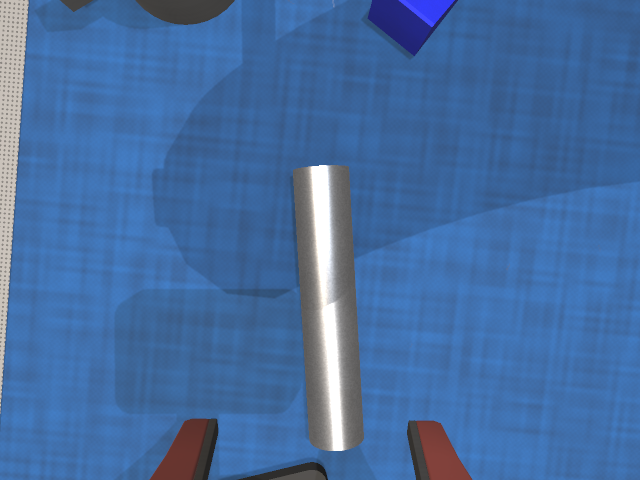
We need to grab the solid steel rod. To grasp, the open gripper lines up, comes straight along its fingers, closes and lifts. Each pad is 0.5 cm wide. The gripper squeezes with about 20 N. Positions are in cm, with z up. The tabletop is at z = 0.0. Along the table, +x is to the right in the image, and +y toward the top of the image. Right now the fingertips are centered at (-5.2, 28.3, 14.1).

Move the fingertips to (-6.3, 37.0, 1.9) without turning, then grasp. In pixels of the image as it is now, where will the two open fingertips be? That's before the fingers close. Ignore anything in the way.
(245, 152) and (340, 154)

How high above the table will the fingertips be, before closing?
1.9 cm

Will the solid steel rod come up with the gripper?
No.

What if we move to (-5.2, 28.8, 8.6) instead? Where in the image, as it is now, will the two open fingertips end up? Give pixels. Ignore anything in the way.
(248, 347) and (377, 349)

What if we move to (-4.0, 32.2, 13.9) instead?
(263, 274) and (450, 276)

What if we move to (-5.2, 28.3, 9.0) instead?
(247, 363) and (380, 364)

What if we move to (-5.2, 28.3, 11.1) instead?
(237, 383) and (389, 384)
